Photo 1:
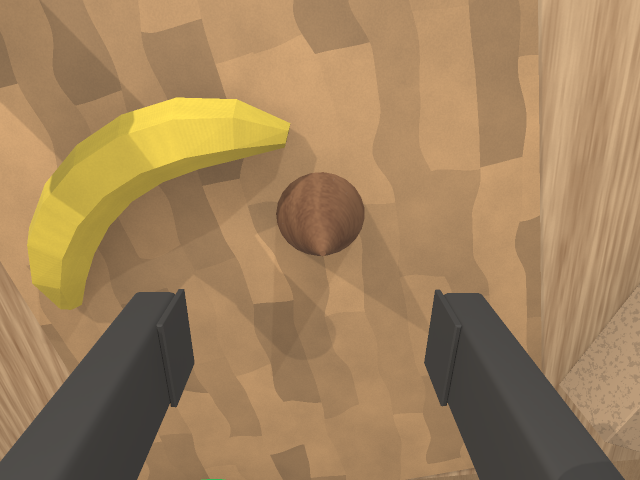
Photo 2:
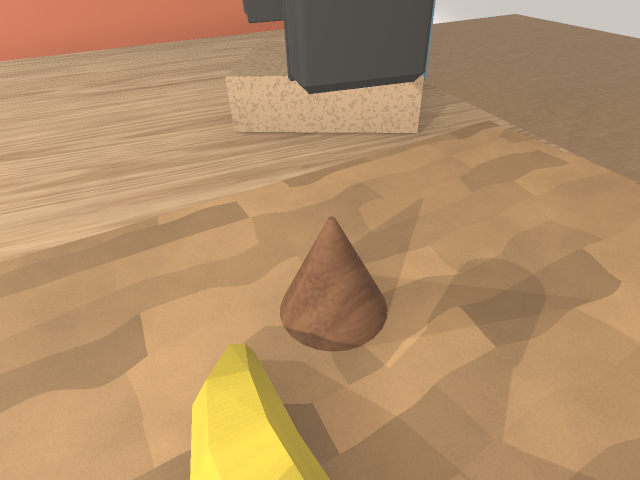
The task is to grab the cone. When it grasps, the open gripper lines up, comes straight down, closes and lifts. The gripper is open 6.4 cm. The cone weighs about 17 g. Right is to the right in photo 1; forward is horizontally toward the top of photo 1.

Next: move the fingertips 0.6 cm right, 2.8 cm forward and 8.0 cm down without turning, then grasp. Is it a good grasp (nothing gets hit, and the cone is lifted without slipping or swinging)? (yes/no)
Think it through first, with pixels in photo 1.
Open fingertips: (249, 161) and (398, 163)
Their height above the table: 2.9 cm
Way in: clear.
Between the pads: nothing. They close 1.3 cm to the side of it.
Answer: no

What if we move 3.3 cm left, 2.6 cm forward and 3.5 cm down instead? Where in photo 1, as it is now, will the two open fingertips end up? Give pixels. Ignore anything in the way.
(107, 196) and (307, 198)

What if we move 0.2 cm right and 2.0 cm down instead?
(214, 289) and (417, 290)
